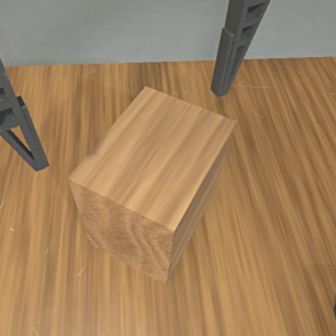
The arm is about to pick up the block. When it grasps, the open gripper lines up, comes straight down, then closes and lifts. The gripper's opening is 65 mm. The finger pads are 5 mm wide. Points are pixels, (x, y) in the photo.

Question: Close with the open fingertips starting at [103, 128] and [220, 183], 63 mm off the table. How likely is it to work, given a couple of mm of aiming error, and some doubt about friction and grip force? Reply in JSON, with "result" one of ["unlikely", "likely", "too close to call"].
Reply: {"result": "likely"}
